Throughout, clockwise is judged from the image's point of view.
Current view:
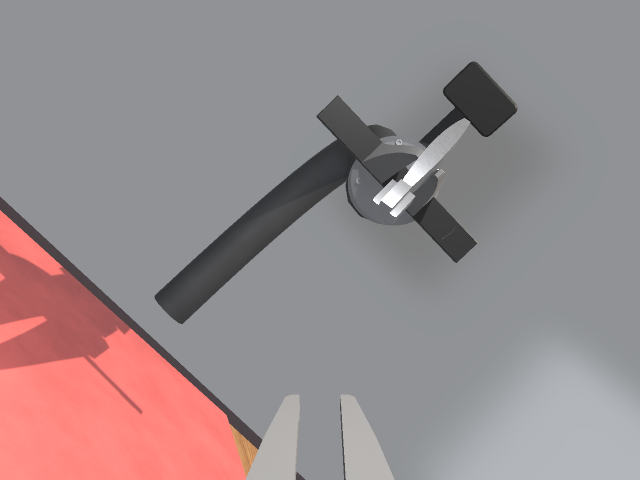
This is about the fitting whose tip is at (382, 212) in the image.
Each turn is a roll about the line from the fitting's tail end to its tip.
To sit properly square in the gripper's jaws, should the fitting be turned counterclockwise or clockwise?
clockwise

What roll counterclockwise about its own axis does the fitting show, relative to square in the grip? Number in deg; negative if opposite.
15

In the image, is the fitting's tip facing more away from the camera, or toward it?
toward
